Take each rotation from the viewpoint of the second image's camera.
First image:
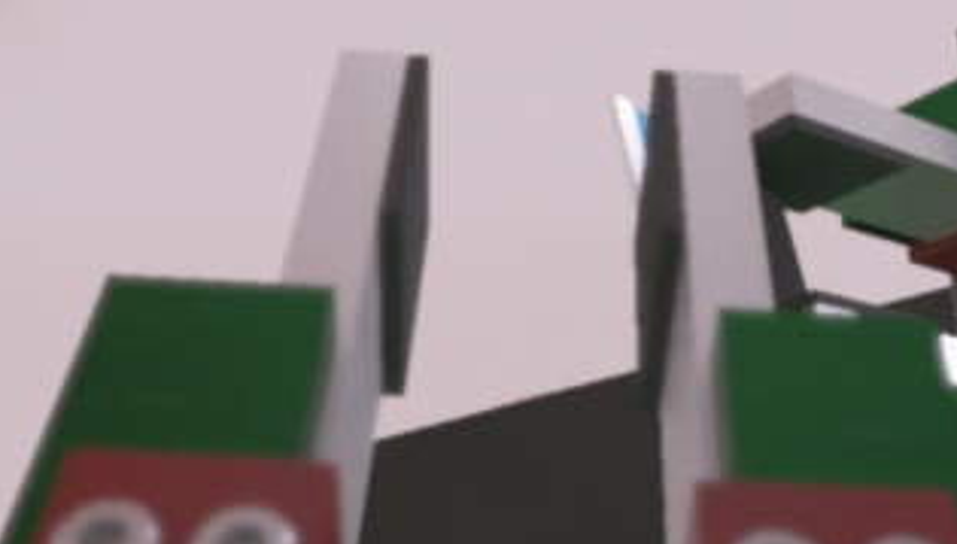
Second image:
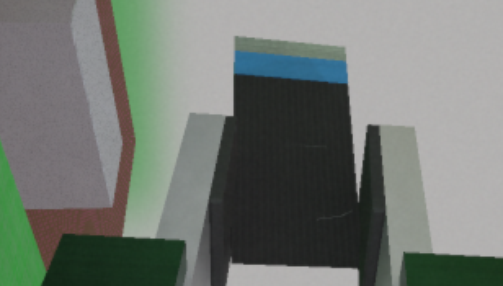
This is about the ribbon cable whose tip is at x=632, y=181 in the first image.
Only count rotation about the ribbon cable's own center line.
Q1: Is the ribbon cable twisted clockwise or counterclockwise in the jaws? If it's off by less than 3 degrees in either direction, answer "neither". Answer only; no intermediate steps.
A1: clockwise
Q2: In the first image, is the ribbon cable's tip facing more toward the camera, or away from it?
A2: toward
